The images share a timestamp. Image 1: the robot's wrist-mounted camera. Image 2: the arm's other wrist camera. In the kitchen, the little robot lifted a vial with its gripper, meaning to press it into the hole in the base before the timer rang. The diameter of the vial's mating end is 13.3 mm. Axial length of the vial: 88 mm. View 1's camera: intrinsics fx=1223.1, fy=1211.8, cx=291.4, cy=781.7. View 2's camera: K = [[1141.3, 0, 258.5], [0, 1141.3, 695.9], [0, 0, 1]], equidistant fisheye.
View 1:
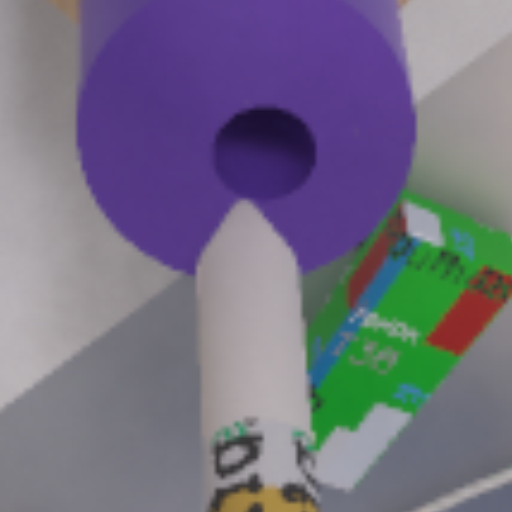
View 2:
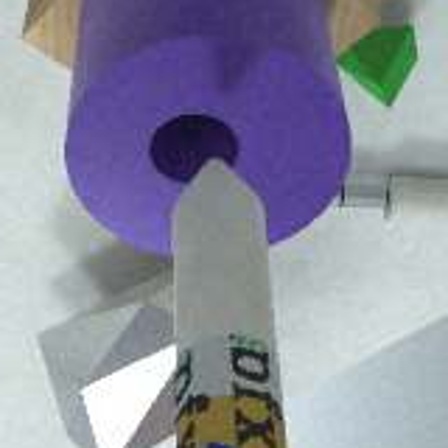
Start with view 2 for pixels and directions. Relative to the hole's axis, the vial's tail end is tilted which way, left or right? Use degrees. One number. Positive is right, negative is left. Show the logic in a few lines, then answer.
Tip at [215, 166]
50 mm back along its center line: [229, 409]
If it were straight, that would be at [229, 409]
The difference has a component of 0.0 px right
At about 8.05 px/mm, that's 0.0 / 8.05 = 0.0 mm
Its tail end leans asin(0.0 / 50) = 0° that way
Answer: 0
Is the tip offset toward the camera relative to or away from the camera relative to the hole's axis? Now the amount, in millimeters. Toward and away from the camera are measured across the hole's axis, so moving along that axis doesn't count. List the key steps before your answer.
View 2: tip at [215, 166], hole at [194, 149]
View 1: tip at [243, 210], hole at [264, 155]
Let g be the gap along the axis, d the offset away from view 2's camera, and s the offset to the right in view 2
s ≈ 3.2 mm
In view 2 it looks 2.8 mm out along the axis: 0.59 g + 0.81 d - 0.01 s = 2.8
In view 1 it looks 6.5 mm out along the axis: 0.6 g - 0.8 d - 0.04 s = 6.5
Solving: g = 8.0 mm, d = -2.3 mm
Answer: Toward, 2.3 mm
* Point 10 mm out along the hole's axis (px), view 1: [267, 205]
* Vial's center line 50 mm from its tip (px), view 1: [261, 501]
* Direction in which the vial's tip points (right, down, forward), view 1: [-0.06, -0.90, 0.44]
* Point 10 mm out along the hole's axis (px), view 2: [195, 187]
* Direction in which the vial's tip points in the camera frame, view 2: [-0.06, -0.90, 0.44]
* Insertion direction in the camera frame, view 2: [-0.06, -0.90, 0.44]
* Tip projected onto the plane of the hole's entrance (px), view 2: [213, 137]
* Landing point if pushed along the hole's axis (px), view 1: [241, 171]
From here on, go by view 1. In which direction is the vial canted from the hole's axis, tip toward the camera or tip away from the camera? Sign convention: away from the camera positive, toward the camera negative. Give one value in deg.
0
